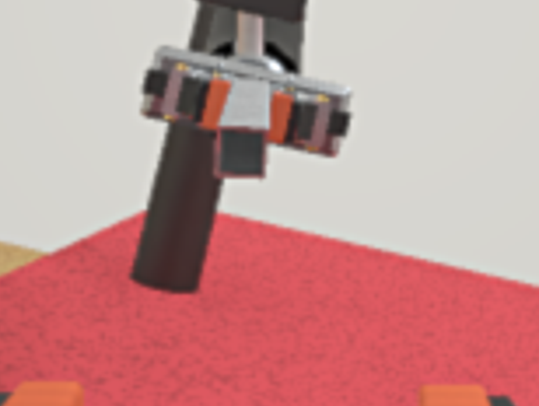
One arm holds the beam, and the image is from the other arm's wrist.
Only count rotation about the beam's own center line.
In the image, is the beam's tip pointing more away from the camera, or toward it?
Toward

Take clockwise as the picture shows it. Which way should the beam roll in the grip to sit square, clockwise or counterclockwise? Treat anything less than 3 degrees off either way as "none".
Clockwise
